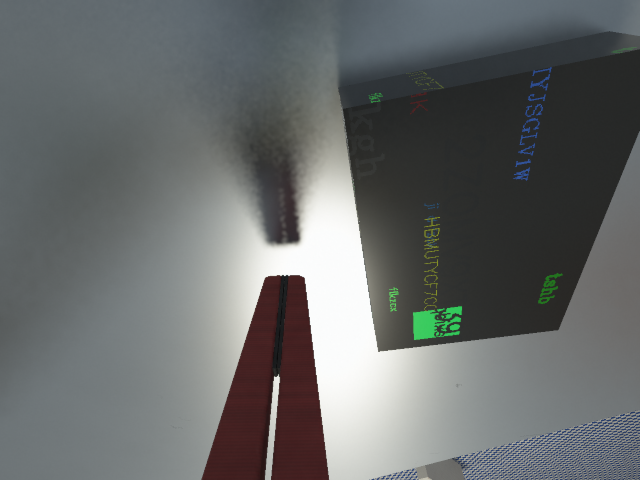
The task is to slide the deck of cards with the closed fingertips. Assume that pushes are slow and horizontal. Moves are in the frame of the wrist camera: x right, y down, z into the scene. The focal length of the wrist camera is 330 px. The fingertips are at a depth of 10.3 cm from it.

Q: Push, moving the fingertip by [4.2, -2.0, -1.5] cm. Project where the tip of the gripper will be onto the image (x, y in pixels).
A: [436, 209]

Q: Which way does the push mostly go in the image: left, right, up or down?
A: right

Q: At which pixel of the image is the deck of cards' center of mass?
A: [466, 229]

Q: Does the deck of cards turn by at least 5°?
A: Yes

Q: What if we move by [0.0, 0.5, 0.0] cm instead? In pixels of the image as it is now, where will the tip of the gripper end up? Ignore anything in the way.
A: [285, 295]

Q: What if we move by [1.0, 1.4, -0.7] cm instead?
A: [318, 330]

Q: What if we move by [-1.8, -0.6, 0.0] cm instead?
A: [227, 260]

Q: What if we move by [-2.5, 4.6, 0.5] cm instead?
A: [211, 418]
